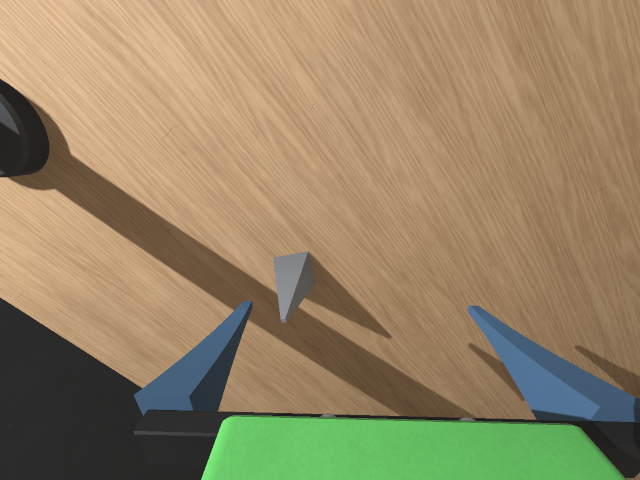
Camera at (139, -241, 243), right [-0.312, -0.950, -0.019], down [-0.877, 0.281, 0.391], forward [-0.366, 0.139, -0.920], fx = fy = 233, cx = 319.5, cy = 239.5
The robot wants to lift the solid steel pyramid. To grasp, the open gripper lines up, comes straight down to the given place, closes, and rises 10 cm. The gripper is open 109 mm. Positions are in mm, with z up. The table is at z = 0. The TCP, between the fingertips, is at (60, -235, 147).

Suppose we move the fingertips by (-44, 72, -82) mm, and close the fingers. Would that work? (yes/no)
yes

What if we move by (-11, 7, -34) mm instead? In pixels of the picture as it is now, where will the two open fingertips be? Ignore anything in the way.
(263, 286) and (428, 289)

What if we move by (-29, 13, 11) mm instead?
(247, 368) and (459, 373)
